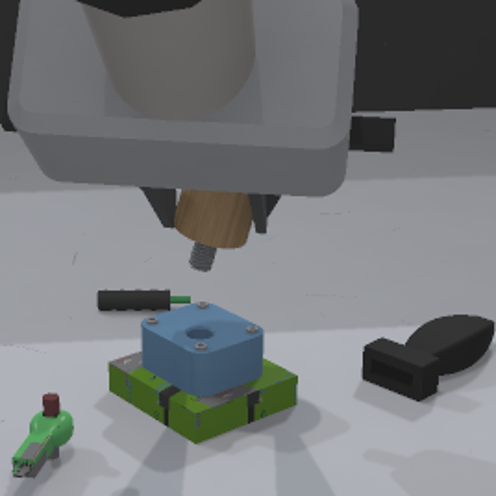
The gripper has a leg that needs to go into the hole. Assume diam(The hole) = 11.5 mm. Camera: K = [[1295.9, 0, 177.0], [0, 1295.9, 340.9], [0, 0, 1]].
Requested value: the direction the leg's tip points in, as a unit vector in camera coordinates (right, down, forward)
[-0.25, 0.86, 0.46]
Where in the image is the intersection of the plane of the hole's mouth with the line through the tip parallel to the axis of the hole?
[199, 334]
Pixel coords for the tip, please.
[199, 266]
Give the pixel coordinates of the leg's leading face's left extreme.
[188, 263]
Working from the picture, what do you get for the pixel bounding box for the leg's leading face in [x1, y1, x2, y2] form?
[188, 260, 211, 272]
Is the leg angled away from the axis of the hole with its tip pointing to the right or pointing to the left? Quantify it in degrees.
14.7° left
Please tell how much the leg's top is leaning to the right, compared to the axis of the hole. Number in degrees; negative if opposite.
14.7
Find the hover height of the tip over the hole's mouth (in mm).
30.3
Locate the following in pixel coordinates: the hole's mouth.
[200, 332]
